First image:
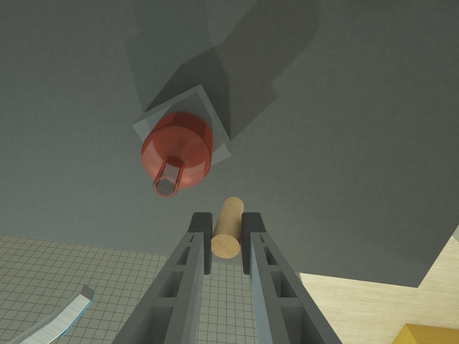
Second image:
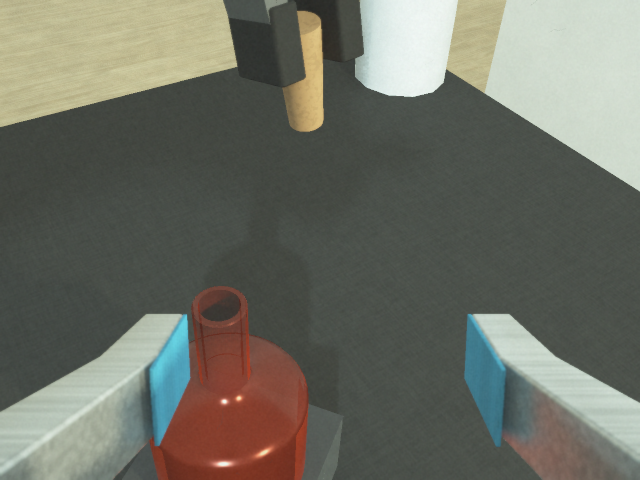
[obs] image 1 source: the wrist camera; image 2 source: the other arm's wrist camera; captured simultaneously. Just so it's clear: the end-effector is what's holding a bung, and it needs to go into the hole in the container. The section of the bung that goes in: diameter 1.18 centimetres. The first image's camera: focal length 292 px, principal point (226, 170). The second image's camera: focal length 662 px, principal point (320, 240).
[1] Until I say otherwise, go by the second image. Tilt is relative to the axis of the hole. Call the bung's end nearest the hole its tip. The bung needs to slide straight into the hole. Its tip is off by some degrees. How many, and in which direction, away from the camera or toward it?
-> 5 degrees, away from the camera.
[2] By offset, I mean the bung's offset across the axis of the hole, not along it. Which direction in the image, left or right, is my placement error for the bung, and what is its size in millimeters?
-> Right, 25.9 mm
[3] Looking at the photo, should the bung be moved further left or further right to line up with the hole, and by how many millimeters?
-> Further left, 25.9 mm
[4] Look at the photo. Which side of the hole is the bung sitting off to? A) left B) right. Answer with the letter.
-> B
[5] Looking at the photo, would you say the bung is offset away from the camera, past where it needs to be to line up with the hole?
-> Yes
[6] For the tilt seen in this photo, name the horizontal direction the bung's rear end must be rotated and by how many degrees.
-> Right, 7°
